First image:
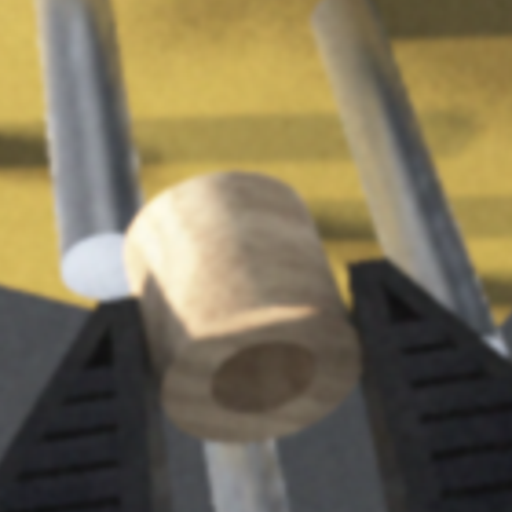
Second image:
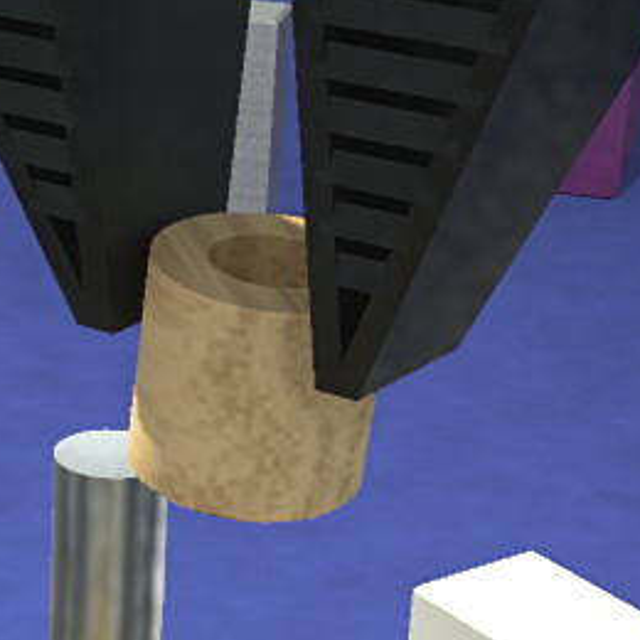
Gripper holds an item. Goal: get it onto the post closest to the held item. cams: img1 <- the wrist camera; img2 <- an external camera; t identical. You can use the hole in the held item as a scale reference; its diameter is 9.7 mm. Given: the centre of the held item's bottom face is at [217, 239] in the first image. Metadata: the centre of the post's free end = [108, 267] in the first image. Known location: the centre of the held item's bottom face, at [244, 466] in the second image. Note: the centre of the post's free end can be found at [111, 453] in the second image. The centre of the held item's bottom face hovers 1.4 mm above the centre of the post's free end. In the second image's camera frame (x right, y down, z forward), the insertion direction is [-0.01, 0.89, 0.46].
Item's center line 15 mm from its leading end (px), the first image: [256, 358]
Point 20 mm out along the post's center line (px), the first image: [130, 434]
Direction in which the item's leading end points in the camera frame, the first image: [-0.17, -0.64, 0.75]
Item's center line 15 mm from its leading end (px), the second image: [269, 288]
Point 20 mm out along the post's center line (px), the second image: [120, 212]
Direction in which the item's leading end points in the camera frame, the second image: [-0.08, 0.86, 0.51]
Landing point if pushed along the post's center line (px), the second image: [243, 482]
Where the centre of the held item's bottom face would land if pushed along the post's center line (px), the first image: [214, 228]

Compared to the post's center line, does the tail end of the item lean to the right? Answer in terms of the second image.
Yes

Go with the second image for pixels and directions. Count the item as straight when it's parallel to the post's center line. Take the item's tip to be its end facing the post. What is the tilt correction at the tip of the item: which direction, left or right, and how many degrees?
Right, 3.9°

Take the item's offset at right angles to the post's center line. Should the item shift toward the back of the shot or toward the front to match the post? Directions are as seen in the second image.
Toward the back

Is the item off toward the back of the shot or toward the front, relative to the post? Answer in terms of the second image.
Toward the front

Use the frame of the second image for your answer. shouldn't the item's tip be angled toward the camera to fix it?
yes

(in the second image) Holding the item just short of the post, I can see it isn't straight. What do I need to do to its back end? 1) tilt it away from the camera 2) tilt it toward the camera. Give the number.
1
